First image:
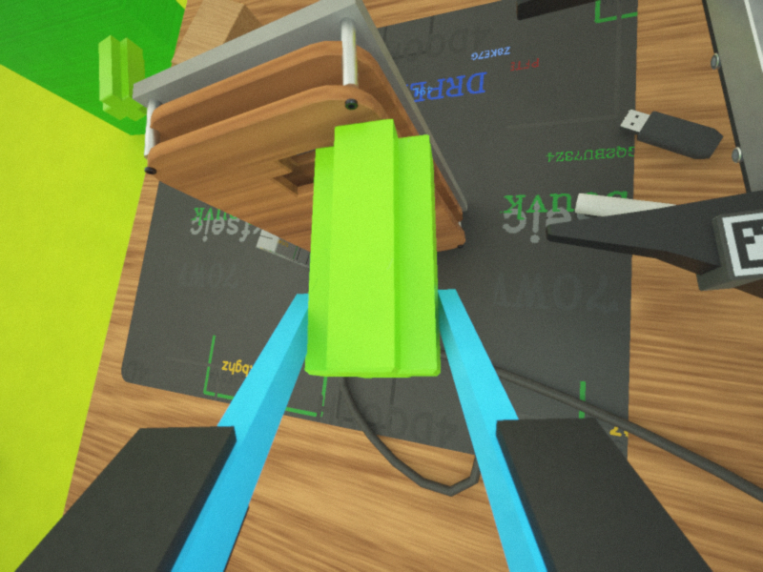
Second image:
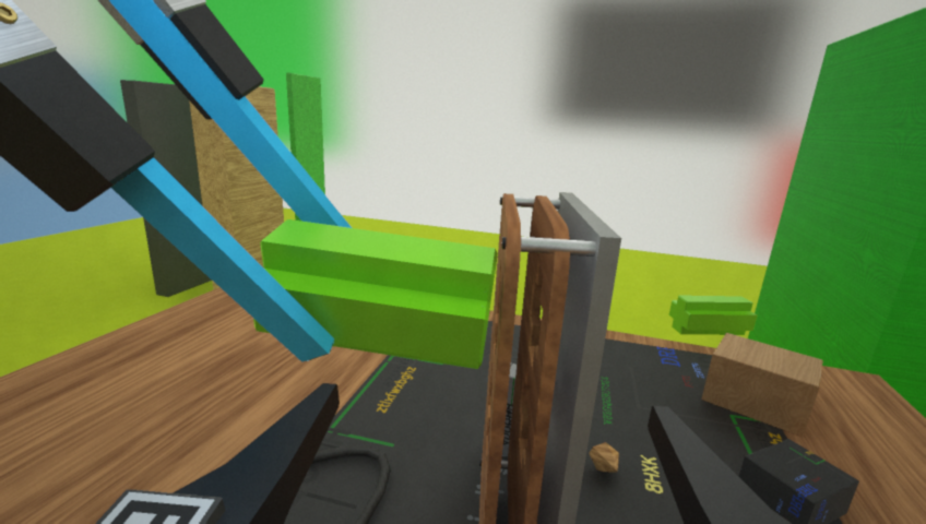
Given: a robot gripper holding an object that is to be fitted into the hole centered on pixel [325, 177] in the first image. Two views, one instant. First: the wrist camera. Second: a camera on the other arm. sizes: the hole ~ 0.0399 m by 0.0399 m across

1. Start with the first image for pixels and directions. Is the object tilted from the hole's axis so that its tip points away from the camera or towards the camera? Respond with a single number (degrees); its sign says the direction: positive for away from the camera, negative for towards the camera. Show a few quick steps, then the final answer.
If it were straight, the object would be seen about 60° from end-on
It's seen about 57° from end-on
Its tail end leans 60 - 57 = 3° towards the camera, so its tip points away from the camera
Answer: 3
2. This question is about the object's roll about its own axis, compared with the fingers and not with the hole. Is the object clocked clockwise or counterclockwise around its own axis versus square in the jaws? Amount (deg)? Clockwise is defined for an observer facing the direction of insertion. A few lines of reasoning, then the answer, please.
Across its tip, its midline runs from (328,160) to (428,148)
Square in the fingers, that would run from (325,155) to (428,154)
So it's rolled about 10° counterclockwise
Answer: 10° counterclockwise
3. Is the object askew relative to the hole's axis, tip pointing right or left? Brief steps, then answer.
Tip at (376,154)
50 mm back along its center line: (376,287)
If it were straight, that would be at (385,288)
The difference has a component of 9.3 px left
At about 2.98 px/mm, that's 9.3 / 2.98 = 3.1 mm
Its tail end leans asin(3.1 / 50) = 4° that way, so its tip points right
Answer: Right
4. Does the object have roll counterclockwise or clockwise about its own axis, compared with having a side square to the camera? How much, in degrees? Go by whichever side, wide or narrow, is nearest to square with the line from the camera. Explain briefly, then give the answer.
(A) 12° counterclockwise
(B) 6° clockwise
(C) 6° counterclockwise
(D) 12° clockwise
Across its tip, its midline runs from (328,160) to (428,148)
Square to the camera, that would run from (325,154) to (427,155)
So it's rolled about 12° counterclockwise
Answer: A
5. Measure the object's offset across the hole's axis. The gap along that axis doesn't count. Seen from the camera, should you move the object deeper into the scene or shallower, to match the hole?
Deeper
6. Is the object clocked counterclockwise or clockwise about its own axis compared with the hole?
Clockwise
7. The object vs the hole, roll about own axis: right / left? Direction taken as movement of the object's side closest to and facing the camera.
Right
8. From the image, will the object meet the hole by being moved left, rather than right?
Yes
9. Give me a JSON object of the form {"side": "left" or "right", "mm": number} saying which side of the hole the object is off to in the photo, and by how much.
{"side": "right", "mm": 20.4}
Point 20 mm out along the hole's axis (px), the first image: (326,222)
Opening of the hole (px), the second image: (497,311)
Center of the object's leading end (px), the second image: (489,309)
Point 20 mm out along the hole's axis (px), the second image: (450,307)
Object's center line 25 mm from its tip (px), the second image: (420,299)
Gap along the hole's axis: 3.7 mm
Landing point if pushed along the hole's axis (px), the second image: (500,310)
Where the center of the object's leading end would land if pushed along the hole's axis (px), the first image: (376,145)
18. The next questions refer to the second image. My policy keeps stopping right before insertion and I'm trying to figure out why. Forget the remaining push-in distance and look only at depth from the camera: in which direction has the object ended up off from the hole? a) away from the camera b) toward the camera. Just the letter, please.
b
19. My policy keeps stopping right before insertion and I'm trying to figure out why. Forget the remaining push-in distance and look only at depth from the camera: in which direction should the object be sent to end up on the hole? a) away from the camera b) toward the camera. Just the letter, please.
a
